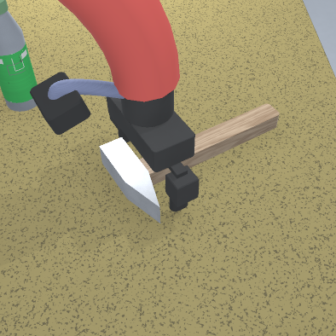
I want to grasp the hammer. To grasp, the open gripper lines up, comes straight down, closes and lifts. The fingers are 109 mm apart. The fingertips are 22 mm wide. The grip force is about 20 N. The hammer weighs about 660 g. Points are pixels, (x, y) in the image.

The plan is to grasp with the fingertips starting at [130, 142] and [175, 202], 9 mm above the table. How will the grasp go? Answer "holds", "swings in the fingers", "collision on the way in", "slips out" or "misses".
holds
